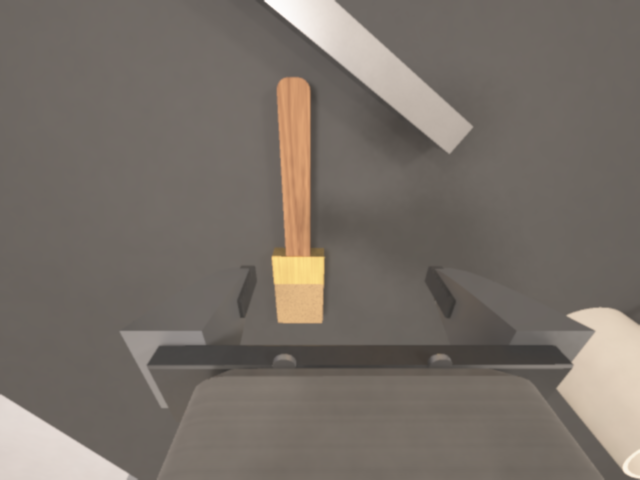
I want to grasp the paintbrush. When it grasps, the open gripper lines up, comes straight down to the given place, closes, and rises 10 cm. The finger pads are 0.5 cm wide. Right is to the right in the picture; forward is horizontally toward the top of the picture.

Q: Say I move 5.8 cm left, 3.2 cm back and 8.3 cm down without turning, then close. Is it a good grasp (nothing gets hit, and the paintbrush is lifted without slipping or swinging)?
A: No
